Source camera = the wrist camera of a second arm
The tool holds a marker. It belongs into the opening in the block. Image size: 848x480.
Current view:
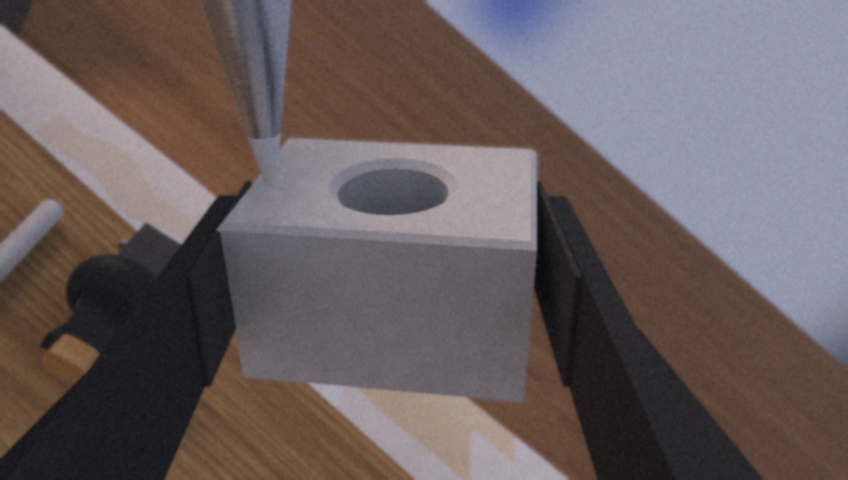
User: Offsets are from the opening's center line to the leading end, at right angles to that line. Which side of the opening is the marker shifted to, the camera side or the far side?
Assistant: The camera side, 16.4 mm.
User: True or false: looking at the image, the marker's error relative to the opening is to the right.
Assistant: False
